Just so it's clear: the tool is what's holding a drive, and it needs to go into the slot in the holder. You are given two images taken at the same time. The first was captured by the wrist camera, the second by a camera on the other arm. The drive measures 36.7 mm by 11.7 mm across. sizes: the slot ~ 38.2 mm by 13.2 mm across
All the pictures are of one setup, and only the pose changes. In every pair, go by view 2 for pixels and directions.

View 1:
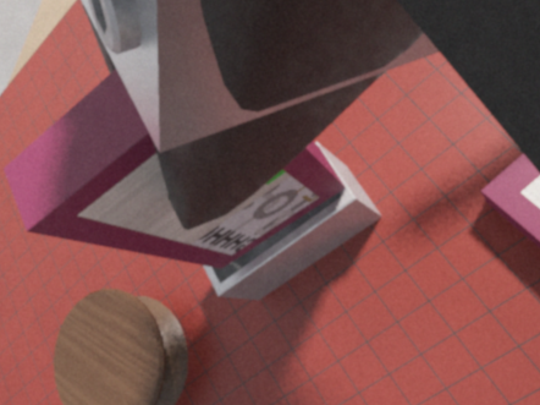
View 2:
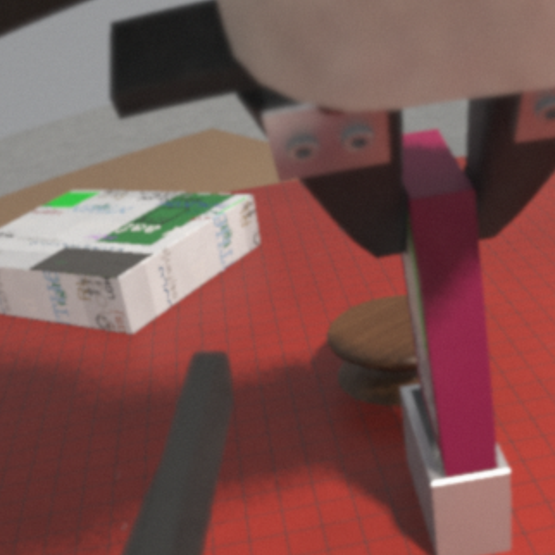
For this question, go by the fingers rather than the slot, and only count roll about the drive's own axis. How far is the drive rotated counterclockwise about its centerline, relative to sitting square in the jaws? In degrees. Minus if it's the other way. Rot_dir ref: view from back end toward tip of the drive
0

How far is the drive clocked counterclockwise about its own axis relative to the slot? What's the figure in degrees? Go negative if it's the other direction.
-2

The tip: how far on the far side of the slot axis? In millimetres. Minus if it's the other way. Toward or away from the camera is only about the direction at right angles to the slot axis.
-2.7

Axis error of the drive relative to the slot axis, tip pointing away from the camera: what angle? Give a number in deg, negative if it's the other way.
4

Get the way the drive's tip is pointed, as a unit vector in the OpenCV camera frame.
[0.11, 0.78, 0.62]

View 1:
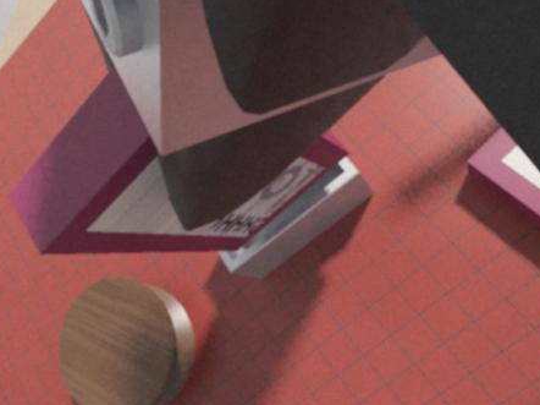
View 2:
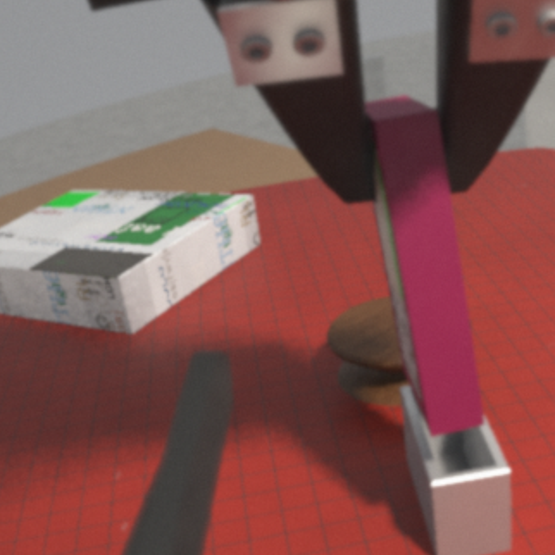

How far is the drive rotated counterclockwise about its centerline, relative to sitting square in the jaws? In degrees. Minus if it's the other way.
5

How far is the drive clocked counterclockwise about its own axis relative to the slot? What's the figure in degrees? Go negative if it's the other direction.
0

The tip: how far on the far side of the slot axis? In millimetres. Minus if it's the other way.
-4.6

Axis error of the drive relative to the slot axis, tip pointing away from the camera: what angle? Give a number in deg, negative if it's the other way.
-6

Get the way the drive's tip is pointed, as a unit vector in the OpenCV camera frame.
[0.15, 0.87, 0.47]
